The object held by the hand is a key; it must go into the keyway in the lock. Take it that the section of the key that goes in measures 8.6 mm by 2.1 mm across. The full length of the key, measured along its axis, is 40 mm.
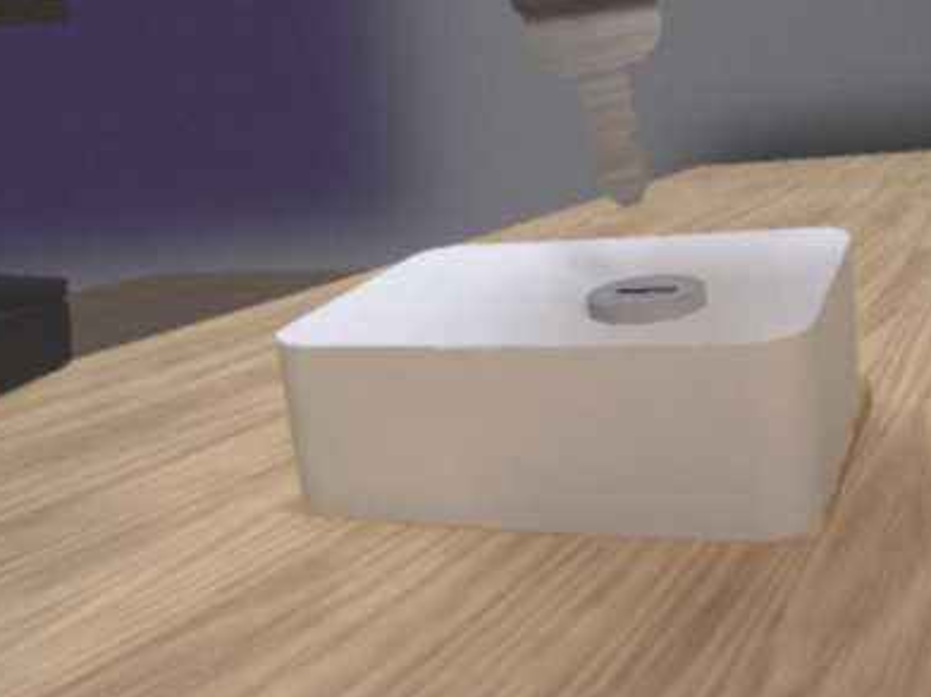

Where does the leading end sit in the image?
(632, 205)
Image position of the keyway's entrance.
(645, 290)
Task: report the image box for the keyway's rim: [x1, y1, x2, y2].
[613, 287, 678, 294]
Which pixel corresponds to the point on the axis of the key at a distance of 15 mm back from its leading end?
(611, 105)
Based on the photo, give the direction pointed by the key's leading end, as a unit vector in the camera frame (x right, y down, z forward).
[0.21, 0.98, -0.04]
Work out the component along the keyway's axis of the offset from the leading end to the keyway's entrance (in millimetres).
13.0
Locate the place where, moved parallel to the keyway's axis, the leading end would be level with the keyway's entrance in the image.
(641, 290)
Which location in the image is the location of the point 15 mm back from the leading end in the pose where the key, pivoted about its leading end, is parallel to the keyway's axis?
(620, 104)
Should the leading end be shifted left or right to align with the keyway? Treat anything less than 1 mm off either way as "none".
none
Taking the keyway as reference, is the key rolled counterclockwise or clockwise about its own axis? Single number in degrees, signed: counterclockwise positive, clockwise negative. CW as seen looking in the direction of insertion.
15
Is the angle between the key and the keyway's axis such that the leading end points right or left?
Right
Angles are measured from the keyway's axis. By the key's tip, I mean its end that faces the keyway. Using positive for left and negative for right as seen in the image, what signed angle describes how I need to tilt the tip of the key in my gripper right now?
5°
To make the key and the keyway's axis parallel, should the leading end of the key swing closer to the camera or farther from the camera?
Farther
